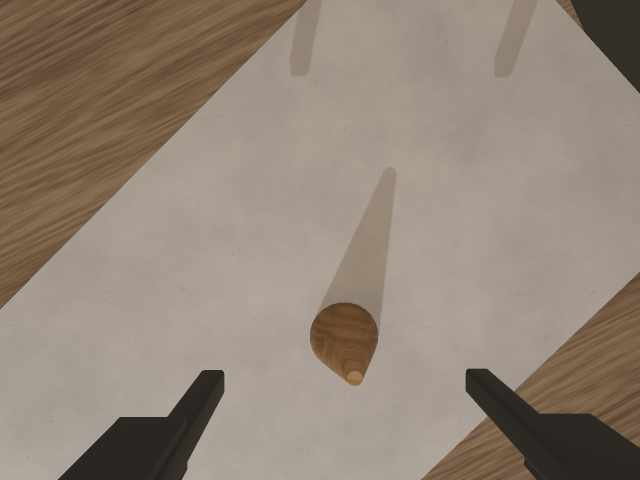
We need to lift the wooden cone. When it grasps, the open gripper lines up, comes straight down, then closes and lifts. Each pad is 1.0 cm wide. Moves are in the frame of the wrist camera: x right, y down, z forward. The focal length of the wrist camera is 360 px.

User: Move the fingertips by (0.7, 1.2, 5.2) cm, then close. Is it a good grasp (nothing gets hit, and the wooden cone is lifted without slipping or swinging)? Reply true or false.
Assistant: true
